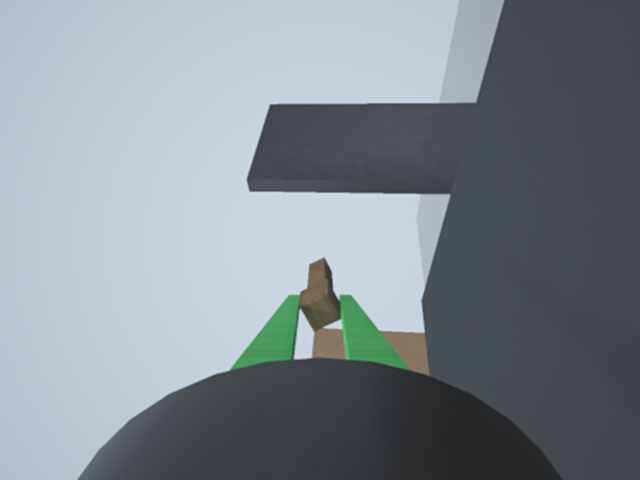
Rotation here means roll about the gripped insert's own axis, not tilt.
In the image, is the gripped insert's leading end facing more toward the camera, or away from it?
Away
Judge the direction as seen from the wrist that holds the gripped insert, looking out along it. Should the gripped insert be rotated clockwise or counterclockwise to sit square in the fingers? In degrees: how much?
Clockwise, 27°
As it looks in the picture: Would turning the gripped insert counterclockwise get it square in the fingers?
No
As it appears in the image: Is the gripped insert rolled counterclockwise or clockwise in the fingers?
Counterclockwise
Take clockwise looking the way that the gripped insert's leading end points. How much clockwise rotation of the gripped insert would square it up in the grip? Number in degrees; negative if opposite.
27
